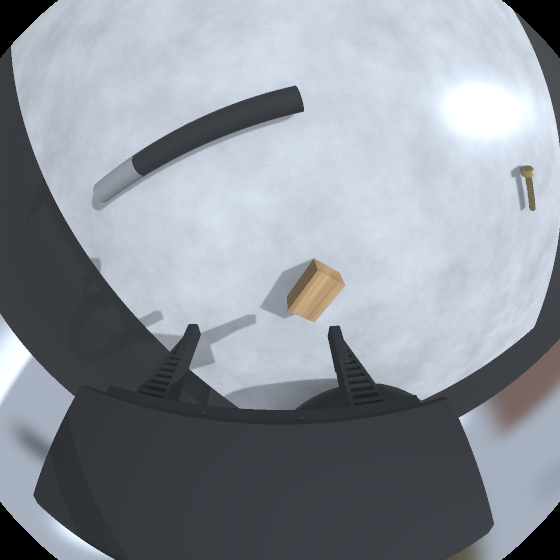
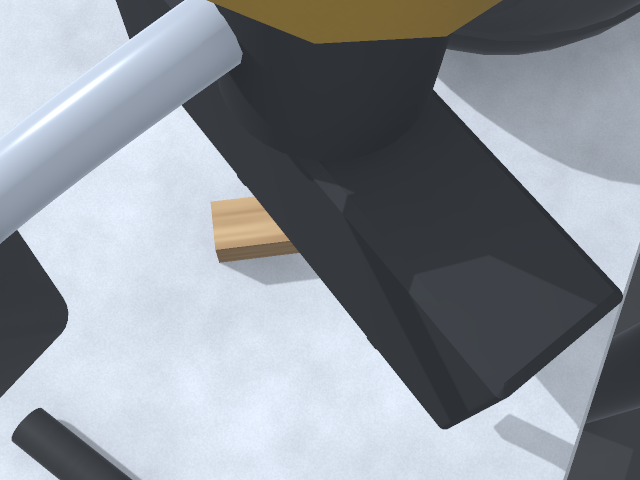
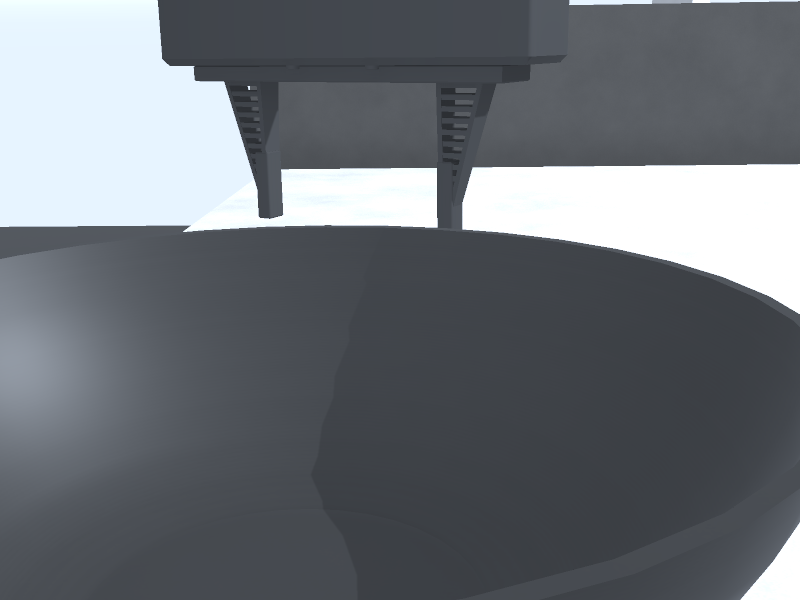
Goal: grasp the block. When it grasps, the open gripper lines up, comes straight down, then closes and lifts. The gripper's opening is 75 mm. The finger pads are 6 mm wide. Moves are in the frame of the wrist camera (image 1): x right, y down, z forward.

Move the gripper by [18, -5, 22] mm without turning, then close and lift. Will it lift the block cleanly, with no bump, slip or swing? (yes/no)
no

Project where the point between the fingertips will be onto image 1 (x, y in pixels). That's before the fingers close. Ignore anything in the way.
[292, 316]

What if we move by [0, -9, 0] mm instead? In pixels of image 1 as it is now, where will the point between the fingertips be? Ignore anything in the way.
[262, 315]

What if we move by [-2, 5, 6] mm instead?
[261, 338]
